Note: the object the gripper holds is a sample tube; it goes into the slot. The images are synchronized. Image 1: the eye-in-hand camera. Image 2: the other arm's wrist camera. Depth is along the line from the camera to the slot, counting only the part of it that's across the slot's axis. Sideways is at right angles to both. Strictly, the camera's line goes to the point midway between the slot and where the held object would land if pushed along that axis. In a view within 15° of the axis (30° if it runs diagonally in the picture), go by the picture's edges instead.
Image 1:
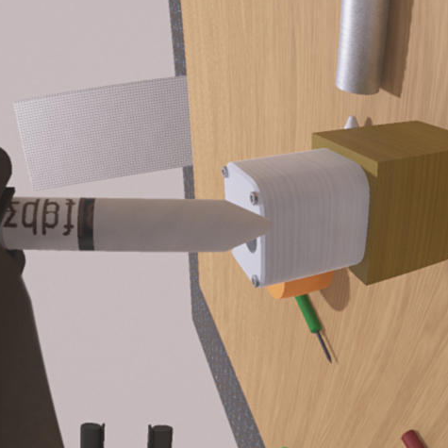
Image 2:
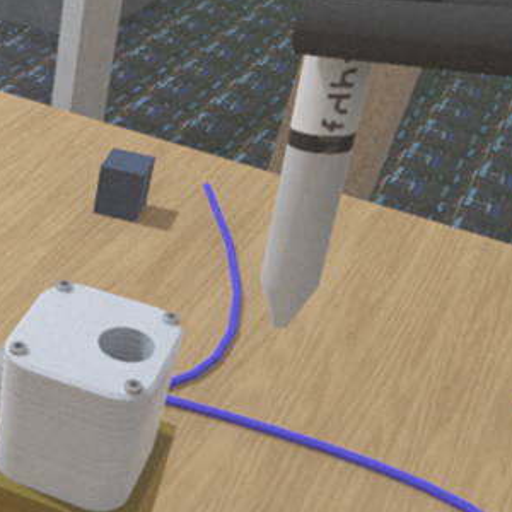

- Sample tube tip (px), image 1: (269, 225)
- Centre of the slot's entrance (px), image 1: (249, 232)
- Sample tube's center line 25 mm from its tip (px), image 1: (188, 225)
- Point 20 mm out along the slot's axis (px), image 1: (201, 241)
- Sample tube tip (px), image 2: (279, 325)
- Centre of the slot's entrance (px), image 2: (126, 344)
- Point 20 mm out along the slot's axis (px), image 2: (138, 288)
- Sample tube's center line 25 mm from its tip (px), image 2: (297, 244)
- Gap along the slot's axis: 7.2 mm
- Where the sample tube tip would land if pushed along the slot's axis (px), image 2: (272, 345)
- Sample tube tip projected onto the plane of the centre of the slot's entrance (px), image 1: (290, 221)
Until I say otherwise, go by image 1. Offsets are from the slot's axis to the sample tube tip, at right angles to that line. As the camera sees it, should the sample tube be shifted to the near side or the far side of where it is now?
the far side
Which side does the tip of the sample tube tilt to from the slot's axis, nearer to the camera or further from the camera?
Nearer
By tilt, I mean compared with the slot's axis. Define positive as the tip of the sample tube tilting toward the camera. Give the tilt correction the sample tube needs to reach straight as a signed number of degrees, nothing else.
-2.1
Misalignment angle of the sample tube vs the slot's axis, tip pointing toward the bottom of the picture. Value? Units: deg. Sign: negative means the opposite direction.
10.5
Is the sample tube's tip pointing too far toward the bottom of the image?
Yes
